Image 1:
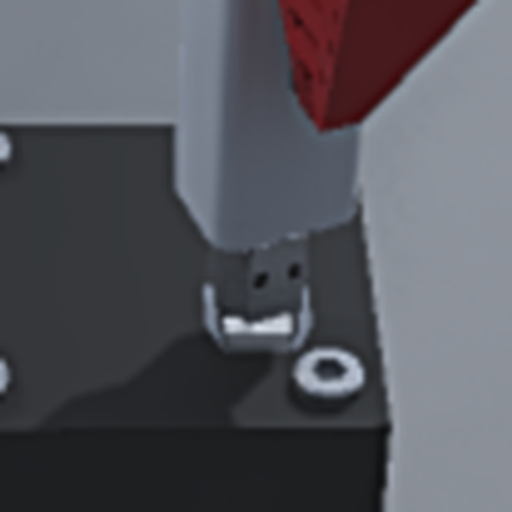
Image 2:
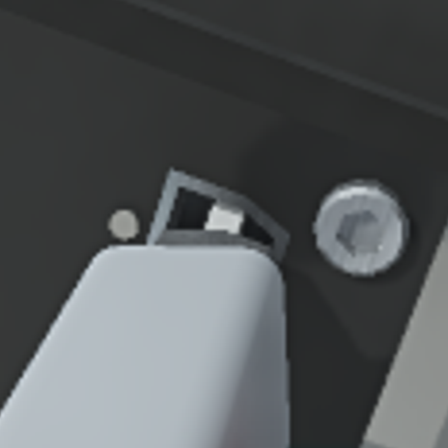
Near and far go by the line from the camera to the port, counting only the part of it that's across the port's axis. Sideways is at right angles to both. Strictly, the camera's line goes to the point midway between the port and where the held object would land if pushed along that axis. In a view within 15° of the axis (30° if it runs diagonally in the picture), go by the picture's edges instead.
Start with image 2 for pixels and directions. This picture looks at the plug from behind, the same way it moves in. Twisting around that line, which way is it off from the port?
Counterclockwise.
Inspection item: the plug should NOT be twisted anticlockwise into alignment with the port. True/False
True
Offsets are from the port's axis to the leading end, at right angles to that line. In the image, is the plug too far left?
No
